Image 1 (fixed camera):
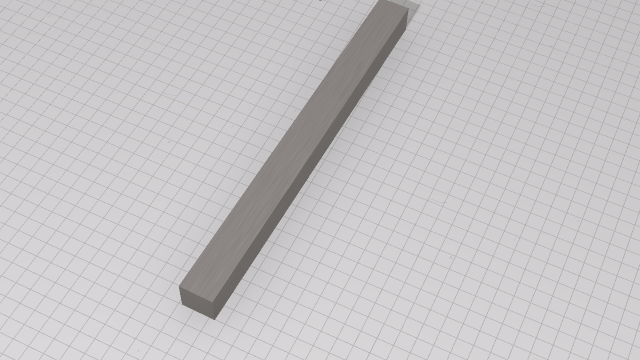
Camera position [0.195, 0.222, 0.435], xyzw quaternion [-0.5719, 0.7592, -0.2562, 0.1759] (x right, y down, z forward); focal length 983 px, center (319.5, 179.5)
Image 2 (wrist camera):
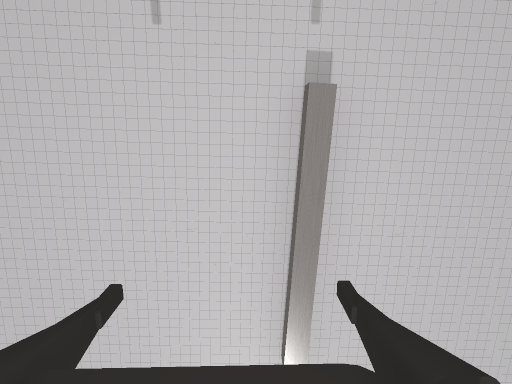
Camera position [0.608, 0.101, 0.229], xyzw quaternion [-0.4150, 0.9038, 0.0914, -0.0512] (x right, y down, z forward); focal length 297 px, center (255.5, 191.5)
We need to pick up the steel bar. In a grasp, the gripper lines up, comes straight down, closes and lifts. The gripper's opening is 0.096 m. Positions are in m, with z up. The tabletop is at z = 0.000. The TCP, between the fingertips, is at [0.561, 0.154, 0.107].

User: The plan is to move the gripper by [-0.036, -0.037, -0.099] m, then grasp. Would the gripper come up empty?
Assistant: No

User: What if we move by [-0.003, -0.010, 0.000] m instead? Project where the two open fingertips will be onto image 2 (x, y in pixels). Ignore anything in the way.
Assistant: [143, 283] and [357, 279]

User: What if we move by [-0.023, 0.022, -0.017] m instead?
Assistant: [139, 328] and [321, 325]

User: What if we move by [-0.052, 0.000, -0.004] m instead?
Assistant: [202, 359] and [397, 355]

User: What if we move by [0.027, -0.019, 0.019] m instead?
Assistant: [83, 236] and [345, 232]

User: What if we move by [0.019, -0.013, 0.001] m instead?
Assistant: [113, 244] and [336, 241]

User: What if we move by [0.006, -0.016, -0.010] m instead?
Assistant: [146, 251] and [348, 248]
